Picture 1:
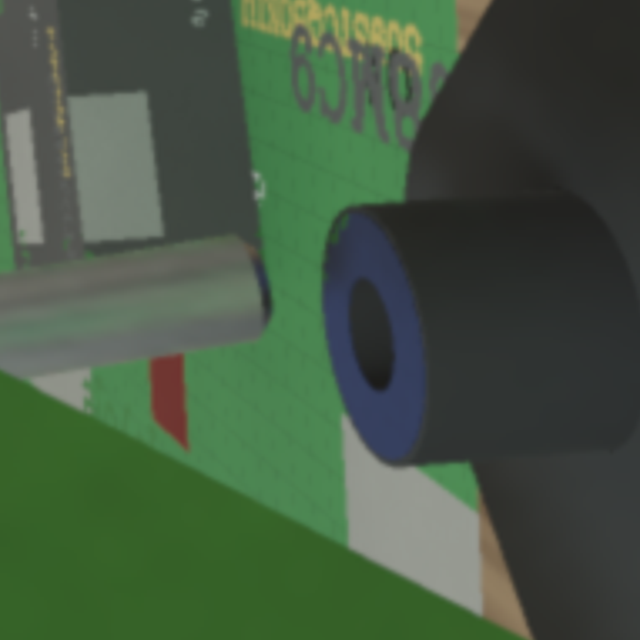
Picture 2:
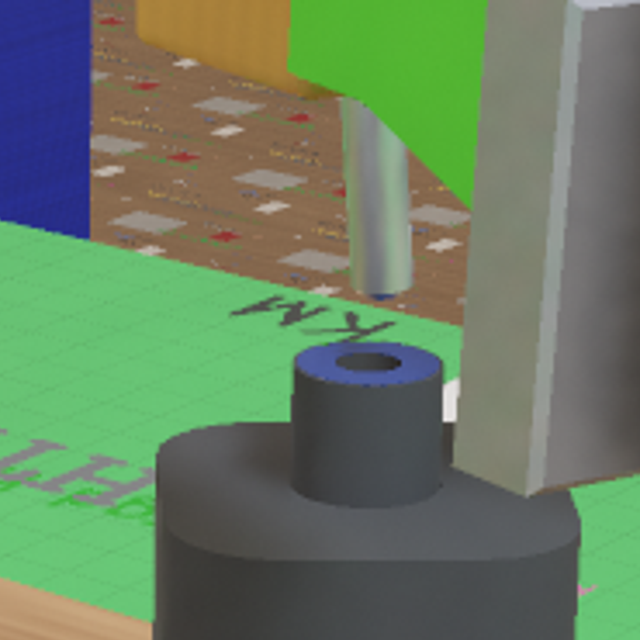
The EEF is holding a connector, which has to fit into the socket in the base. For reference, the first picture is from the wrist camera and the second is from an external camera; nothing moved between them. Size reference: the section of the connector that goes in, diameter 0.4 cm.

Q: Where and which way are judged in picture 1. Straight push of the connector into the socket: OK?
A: Not yet. Tilt the connector's rear end 5 degrees up in the image and 3 degrees toward the camera, pivoting on its tip. Move the connector 0.0021 m down in the image. Then push it straight in.
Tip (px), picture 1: (259, 284)
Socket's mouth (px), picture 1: (371, 334)
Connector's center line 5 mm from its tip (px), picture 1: (131, 305)
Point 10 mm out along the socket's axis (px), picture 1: (114, 354)
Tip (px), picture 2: (382, 292)
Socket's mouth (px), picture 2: (368, 363)
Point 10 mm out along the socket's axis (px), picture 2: (373, 210)
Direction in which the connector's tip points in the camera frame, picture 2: [0.06, 0.89, 0.45]
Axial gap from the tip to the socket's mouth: 0.0041 m
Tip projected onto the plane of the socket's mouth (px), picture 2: (380, 354)
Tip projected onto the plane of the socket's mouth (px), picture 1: (363, 277)
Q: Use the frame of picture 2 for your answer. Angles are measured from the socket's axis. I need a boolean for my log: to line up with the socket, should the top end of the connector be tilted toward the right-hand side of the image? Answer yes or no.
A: yes
